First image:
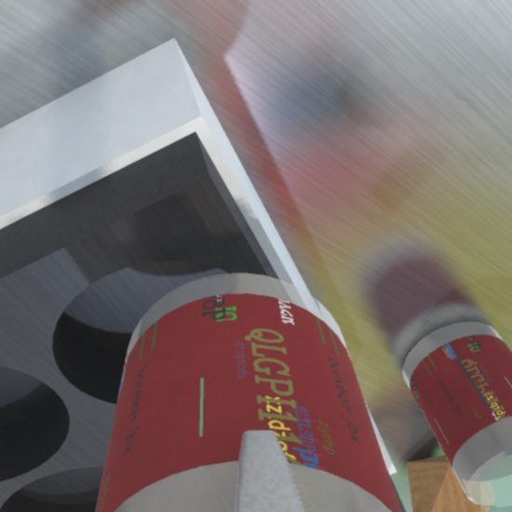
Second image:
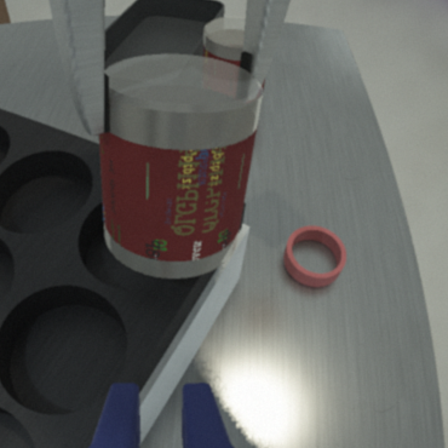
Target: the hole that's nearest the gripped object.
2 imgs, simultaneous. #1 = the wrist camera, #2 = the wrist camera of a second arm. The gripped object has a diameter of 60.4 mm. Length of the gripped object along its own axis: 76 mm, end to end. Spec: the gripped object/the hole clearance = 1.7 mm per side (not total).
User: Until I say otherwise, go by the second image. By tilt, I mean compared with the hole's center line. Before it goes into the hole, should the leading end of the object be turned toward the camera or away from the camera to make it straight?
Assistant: away
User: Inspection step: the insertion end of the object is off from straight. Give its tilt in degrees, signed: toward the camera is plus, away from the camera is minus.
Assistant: 14°
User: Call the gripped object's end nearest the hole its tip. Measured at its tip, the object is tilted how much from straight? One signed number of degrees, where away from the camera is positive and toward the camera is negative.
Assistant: -14°
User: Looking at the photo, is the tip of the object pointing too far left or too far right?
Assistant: It's pointing too far left.
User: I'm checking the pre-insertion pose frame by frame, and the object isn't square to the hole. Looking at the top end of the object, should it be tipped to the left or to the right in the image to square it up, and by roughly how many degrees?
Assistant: To the left, about 6°
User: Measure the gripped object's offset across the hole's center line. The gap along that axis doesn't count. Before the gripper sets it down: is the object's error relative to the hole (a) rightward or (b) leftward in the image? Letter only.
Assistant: a
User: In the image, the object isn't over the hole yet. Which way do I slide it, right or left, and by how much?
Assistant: Left, 15 mm
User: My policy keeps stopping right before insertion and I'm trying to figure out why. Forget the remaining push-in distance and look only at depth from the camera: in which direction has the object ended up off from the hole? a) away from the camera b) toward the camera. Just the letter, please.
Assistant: b
